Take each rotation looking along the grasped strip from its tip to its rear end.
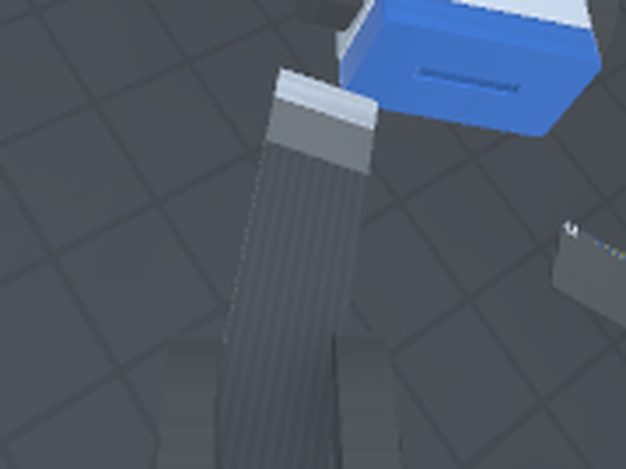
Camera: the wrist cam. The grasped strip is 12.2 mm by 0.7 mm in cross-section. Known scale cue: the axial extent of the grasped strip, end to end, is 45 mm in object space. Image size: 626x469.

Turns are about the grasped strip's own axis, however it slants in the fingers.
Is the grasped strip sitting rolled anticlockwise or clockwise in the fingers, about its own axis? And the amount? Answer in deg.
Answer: anticlockwise, 19.4 degrees
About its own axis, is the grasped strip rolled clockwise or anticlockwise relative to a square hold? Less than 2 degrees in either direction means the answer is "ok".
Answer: anticlockwise
